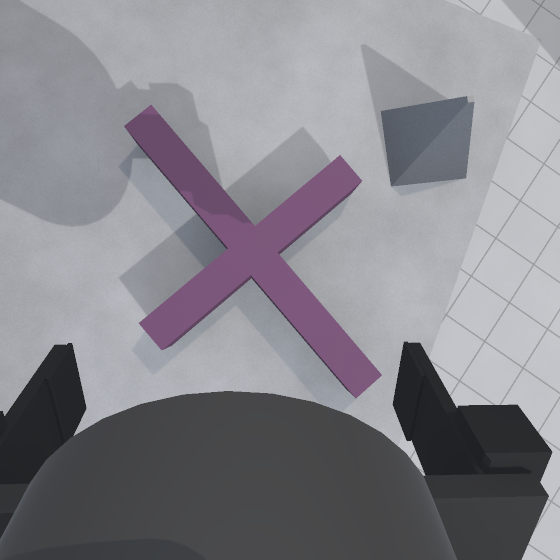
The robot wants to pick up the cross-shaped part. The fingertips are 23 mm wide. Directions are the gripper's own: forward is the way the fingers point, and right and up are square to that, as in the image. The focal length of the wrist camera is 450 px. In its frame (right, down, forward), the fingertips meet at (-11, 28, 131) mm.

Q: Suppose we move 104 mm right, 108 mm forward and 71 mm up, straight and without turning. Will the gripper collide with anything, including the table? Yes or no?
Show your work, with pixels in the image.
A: Path of the gripper's tip: (241, 375) to (481, 90)
Height above the table: 105 mm to 47 mm
Nothing is in the way.
Answer: No
